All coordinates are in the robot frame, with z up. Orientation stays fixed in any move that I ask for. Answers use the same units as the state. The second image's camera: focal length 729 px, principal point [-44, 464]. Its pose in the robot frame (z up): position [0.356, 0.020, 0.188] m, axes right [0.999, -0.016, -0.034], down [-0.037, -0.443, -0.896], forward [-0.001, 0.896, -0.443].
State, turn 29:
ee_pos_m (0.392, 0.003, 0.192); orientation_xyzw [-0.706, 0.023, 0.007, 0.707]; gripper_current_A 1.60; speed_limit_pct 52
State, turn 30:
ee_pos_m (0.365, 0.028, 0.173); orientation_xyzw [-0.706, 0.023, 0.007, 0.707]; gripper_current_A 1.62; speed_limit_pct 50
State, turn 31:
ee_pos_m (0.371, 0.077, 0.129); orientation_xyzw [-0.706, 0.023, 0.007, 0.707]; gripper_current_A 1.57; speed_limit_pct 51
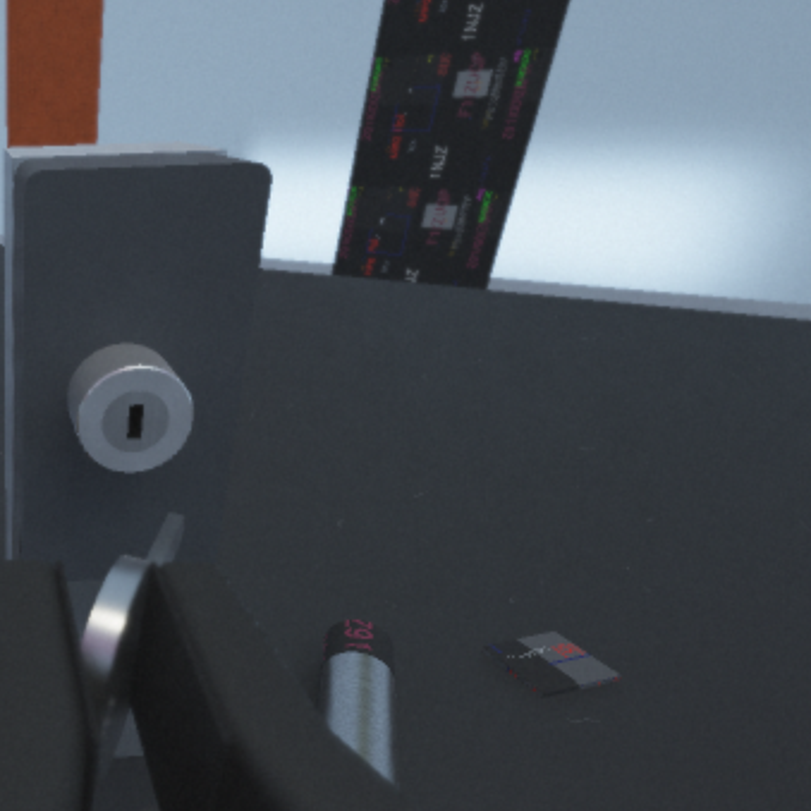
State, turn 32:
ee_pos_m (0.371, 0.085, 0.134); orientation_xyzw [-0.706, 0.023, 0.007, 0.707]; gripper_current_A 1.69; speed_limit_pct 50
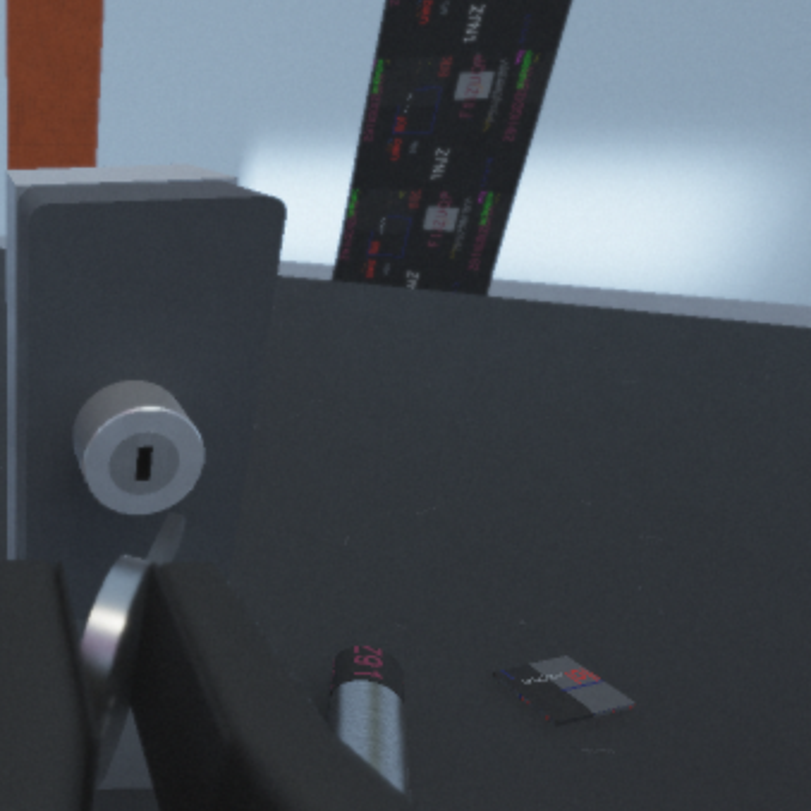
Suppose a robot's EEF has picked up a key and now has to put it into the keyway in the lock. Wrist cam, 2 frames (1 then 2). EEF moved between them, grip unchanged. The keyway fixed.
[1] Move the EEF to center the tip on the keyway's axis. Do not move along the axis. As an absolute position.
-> (0.371, 0.085, 0.133)
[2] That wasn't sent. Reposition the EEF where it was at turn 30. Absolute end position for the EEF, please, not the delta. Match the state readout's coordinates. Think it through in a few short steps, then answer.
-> Now at (0.371, 0.085, 0.134)
Move by (-0.006, -0.057, 0.039)
x: 0.371 - 0.006 = 0.365
y: 0.085 - 0.057 = 0.028
z: 0.134 + 0.039 = 0.173
So: (0.365, 0.028, 0.173)
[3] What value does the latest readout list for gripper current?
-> 1.69 A
